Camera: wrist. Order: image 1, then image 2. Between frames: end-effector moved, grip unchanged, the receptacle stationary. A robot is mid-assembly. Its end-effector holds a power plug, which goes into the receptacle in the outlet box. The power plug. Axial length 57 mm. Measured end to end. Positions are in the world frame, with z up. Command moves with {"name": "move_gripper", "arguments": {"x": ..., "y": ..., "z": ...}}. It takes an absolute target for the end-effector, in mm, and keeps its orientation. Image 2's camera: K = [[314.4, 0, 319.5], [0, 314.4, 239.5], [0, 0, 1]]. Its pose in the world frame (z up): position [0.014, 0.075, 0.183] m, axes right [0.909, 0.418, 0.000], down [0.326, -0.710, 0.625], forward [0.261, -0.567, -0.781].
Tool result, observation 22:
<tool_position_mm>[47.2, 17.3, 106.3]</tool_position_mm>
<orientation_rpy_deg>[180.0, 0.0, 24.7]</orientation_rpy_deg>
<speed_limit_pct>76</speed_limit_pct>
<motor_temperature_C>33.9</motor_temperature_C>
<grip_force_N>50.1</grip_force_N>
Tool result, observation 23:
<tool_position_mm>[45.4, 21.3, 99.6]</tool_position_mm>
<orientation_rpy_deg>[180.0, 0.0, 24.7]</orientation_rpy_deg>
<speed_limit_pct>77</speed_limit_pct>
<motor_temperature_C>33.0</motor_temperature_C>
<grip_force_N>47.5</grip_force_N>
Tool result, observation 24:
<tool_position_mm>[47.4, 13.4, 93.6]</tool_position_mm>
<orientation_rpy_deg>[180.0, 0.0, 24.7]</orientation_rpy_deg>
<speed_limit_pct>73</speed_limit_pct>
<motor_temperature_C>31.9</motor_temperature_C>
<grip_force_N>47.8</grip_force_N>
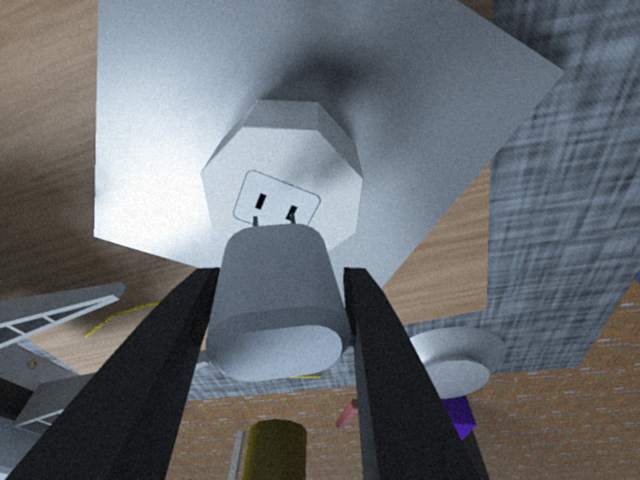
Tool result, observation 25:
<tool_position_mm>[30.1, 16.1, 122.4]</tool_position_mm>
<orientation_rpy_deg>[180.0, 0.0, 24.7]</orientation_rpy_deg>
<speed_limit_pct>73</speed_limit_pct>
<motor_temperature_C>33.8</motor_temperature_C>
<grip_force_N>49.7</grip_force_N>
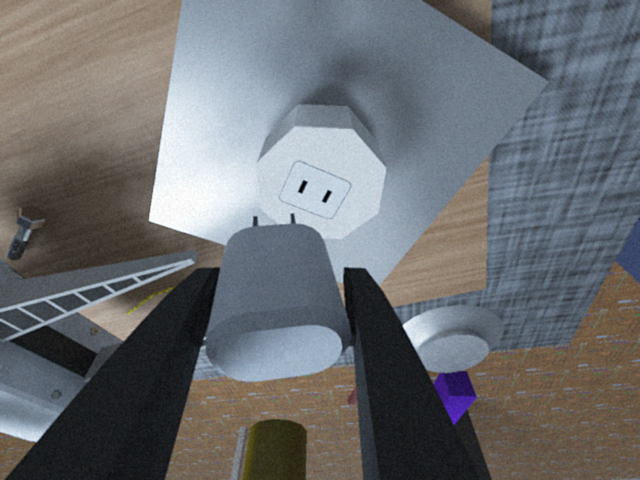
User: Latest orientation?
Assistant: [180.0, 0.0, 24.7]
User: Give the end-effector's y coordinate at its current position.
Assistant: 16.1 mm
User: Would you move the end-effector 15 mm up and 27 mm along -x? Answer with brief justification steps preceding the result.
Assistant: Now at [30.1, 16.1, 122.4]
Move by [-27.0, 0.0, 15.0]
x: 30.1 - 27.0 = 3.1
y: 16.1 + 0.0 = 16.1
z: 122.4 + 15.0 = 137.4
Final answer: {"name": "move_gripper", "arguments": {"x": 3.1, "y": 16.1, "z": 137.4}}
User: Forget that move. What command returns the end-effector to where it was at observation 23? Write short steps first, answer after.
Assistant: Now at [30.1, 16.1, 122.4]
Move by [15.3, 5.2, -22.8]
x: 30.1 + 15.3 = 45.4
y: 16.1 + 5.2 = 21.3
z: 122.4 - 22.8 = 99.6
Final answer: {"name": "move_gripper", "arguments": {"x": 45.4, "y": 21.3, "z": 99.6}}
